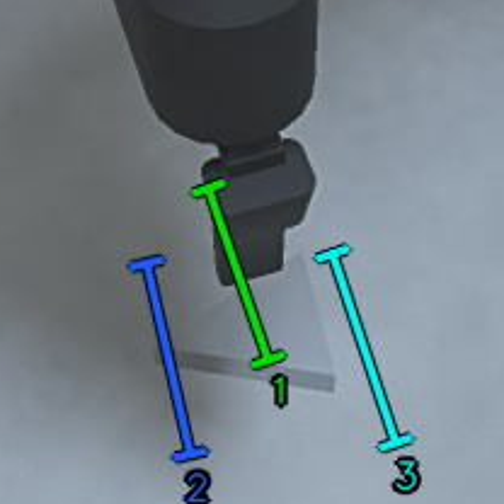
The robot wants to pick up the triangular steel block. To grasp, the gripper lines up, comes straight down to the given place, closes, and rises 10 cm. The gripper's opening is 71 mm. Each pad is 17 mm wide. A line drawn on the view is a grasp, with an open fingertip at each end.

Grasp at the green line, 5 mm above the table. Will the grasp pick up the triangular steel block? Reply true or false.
false
